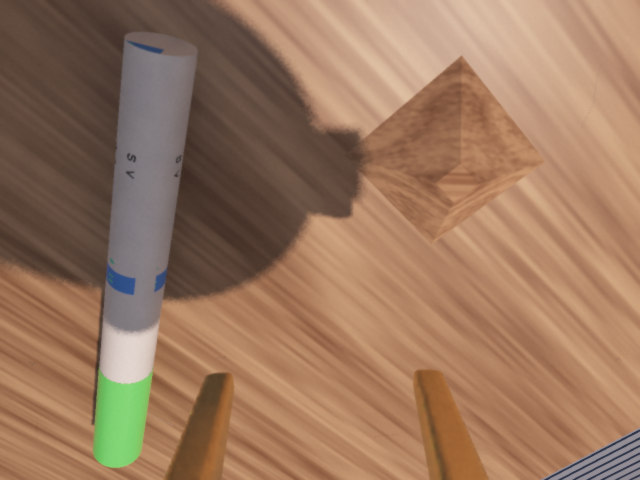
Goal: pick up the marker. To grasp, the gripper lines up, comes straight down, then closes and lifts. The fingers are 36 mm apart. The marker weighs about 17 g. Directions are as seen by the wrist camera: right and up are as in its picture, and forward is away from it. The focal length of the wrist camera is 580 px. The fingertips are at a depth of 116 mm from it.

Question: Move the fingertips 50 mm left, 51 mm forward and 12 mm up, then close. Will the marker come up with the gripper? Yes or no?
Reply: Yes

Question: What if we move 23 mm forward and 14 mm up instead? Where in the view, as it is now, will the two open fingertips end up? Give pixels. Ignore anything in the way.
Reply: [249, 300] and [400, 297]

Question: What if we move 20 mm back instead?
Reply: [215, 411] and [432, 407]

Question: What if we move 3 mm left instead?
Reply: [220, 381] and [400, 378]
